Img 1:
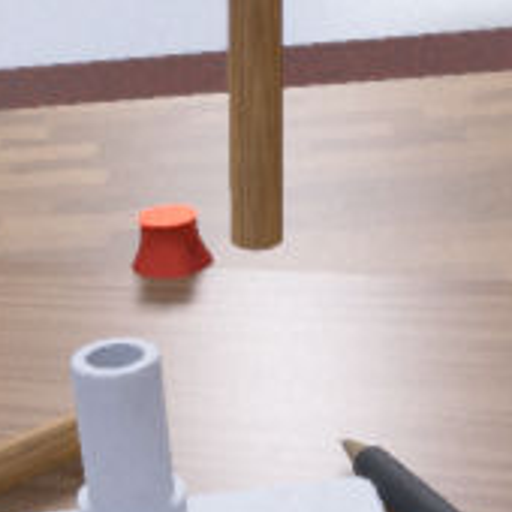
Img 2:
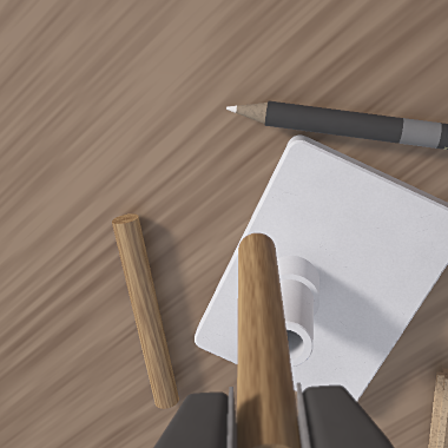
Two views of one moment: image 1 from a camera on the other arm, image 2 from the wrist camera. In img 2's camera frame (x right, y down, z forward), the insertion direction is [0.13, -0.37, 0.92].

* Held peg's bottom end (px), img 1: [256, 239]
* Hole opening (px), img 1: [114, 356]
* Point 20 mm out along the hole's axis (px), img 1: [102, 253]
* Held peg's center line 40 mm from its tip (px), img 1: [255, 42]
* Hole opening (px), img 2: [286, 345]
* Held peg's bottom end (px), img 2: [256, 250]
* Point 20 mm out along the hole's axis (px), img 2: [282, 384]
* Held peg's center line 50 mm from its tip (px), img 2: [263, 350]
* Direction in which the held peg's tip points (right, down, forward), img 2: [0.02, -0.36, 0.93]
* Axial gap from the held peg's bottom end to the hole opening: 10.9 mm
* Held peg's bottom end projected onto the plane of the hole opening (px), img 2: [260, 234]
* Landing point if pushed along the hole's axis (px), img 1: [260, 291]

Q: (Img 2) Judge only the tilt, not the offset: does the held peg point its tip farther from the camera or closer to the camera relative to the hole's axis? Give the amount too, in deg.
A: Farther, 1 degree

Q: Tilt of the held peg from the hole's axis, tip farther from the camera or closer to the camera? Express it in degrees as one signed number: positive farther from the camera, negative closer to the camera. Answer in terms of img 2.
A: 1

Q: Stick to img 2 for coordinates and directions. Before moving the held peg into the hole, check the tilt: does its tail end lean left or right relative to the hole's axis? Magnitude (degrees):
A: Right, 6 degrees

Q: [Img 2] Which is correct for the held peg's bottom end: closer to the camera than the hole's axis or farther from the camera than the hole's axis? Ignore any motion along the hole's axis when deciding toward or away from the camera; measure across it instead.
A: Closer

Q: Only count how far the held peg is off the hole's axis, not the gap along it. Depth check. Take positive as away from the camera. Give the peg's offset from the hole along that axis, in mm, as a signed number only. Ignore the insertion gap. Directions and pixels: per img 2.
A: -35.3

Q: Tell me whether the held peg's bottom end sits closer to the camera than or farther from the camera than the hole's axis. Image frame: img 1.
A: Farther

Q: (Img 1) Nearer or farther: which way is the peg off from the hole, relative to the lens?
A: Farther
